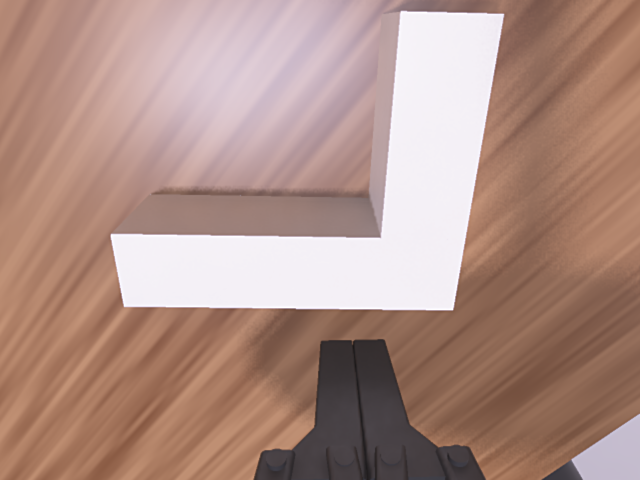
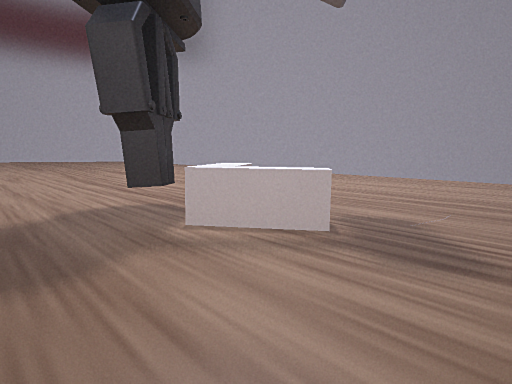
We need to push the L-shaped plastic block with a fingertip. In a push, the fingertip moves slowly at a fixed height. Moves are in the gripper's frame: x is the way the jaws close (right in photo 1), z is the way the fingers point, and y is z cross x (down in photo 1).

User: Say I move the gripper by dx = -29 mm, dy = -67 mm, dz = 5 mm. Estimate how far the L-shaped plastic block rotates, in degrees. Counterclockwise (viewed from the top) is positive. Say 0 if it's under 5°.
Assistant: -25
